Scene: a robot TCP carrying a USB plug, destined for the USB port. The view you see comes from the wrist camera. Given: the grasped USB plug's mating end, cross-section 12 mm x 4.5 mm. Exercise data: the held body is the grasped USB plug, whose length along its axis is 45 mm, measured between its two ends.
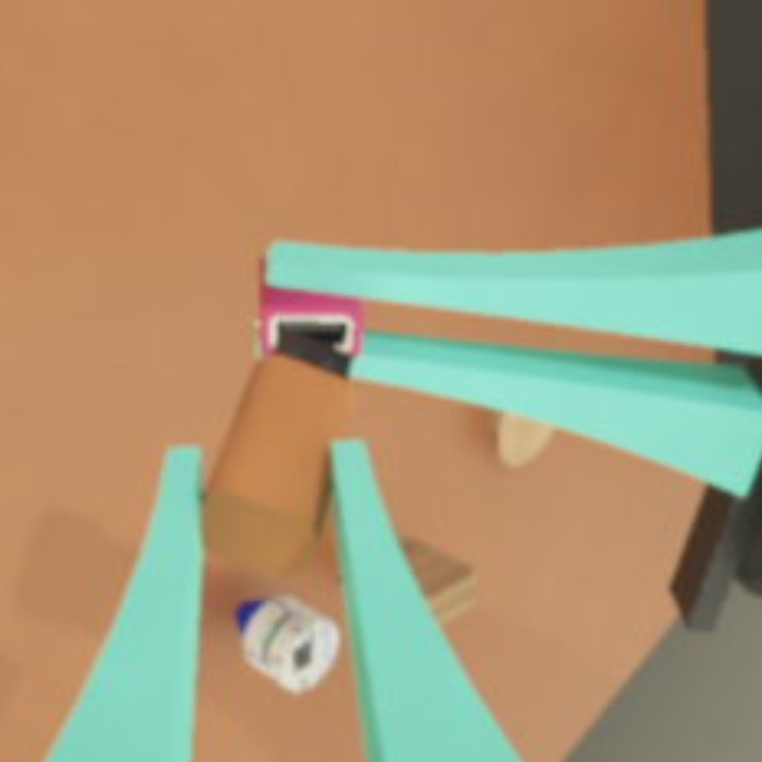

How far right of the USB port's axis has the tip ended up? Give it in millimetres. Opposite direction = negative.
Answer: 0.0
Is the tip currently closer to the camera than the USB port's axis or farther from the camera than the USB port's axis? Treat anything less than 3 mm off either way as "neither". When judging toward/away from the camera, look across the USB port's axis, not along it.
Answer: Closer
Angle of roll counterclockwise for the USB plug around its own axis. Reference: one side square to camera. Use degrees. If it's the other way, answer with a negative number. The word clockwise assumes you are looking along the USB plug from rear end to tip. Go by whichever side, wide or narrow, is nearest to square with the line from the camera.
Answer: -4
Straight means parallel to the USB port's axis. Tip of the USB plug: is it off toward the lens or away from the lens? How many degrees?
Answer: Toward the lens, 2°
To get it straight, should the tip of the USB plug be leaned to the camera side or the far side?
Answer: Lean it 2° to the far side.
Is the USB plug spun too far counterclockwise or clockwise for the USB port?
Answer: Clockwise
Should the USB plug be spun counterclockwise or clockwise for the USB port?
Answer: Counterclockwise
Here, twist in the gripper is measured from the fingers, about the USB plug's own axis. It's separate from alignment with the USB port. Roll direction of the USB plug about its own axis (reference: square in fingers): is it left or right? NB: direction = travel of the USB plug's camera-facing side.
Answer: Right
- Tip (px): (313, 351)
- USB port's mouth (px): (311, 333)
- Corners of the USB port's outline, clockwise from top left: (275, 319), (348, 321), (346, 347), (274, 345)
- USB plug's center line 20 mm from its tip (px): (290, 422)
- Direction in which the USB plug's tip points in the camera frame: [0.17, -0.54, 0.82]
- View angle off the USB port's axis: 25 degrees
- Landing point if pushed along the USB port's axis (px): (307, 299)
